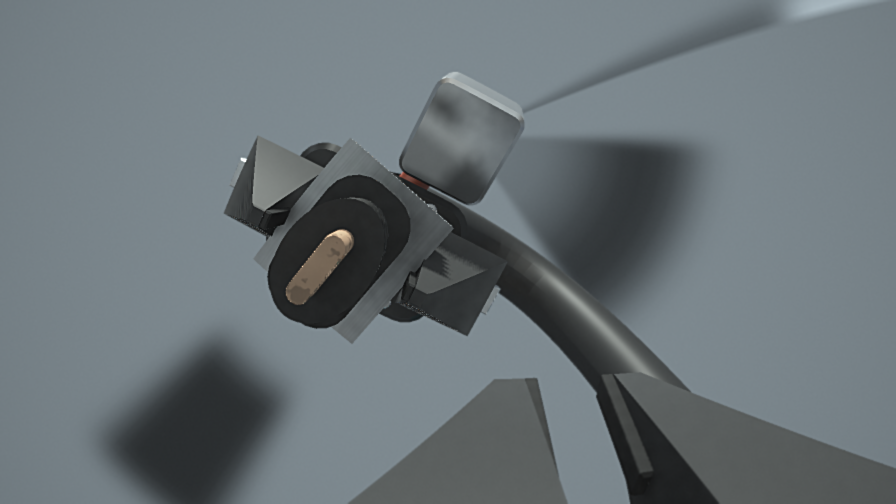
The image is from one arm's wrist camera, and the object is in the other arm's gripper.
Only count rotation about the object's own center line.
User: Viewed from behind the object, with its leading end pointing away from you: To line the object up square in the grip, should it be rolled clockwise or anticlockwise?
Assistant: clockwise
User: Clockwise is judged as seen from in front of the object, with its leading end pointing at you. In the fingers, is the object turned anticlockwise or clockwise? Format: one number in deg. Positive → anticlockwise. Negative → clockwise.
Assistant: -14
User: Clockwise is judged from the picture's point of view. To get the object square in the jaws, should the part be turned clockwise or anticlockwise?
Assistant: anticlockwise
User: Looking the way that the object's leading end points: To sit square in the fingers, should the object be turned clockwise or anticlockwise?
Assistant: clockwise
